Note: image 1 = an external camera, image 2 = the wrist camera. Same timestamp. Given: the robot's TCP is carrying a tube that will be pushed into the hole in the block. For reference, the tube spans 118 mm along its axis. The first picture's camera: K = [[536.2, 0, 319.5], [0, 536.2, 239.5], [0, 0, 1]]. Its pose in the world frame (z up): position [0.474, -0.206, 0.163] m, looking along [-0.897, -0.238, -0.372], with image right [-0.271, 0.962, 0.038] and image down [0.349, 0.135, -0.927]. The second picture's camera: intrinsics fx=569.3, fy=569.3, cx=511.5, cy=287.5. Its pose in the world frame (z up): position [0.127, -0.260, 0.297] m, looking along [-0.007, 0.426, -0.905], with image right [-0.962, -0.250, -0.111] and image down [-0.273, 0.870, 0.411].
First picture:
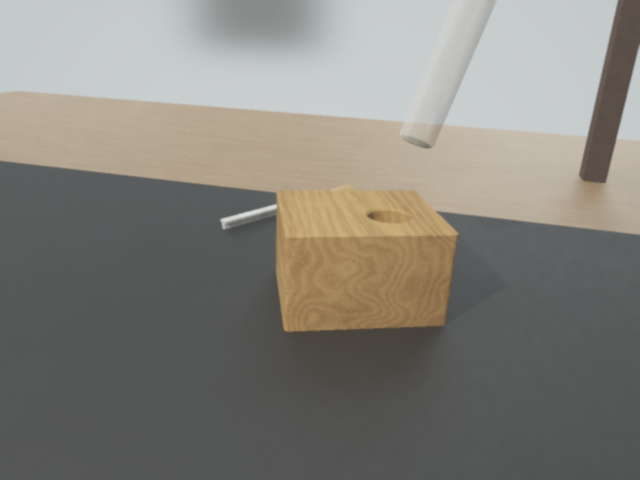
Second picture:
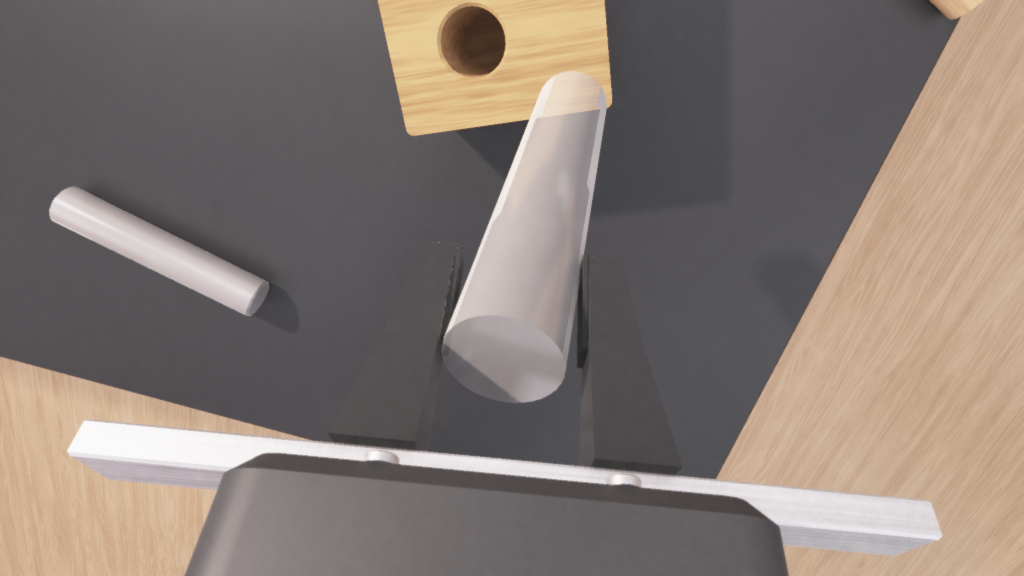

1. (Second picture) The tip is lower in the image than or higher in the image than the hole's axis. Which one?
lower

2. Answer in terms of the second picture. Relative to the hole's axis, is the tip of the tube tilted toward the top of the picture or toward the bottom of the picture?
up

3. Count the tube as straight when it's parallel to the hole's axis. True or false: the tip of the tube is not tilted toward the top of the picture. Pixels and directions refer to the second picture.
False

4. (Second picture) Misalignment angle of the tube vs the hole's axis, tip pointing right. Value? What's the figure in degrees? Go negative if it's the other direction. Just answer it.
4.7

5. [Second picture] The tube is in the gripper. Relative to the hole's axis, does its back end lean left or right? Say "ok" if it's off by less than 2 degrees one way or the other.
left

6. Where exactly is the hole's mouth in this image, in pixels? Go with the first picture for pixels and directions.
(389, 215)

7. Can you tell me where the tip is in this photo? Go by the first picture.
(416, 141)

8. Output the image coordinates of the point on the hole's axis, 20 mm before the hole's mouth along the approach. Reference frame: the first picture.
(392, 183)

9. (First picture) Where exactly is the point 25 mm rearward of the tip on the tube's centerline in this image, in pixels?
(431, 104)

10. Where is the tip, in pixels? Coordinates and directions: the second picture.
(572, 104)

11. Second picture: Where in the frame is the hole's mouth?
(472, 42)

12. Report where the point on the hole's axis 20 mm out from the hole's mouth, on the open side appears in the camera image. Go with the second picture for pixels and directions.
(462, 44)

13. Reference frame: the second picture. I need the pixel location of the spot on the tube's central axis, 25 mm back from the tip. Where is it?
(563, 137)

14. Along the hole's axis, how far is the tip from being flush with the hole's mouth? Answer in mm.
37.2 mm

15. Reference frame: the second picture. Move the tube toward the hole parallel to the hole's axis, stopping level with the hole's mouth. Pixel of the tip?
(573, 93)

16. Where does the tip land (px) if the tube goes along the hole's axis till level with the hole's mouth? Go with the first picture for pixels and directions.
(410, 196)

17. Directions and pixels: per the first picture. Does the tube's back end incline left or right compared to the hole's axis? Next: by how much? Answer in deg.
16.3 degrees right
